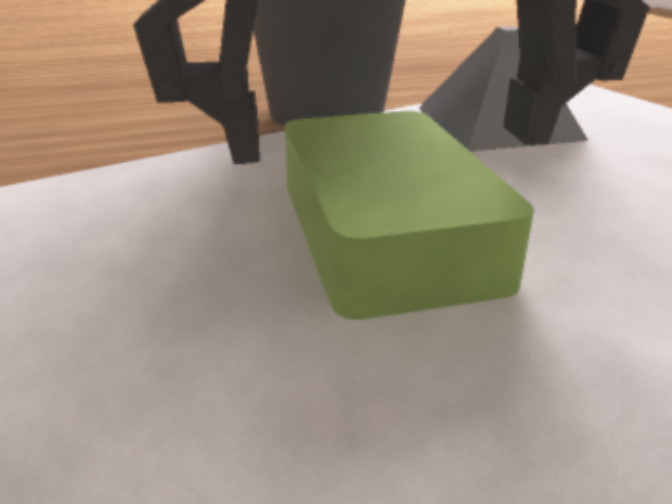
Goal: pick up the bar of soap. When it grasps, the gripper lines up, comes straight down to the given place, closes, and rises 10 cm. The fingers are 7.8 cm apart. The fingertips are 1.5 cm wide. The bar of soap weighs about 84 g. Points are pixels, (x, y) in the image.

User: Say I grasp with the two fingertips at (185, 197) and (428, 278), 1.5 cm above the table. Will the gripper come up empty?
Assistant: Yes.
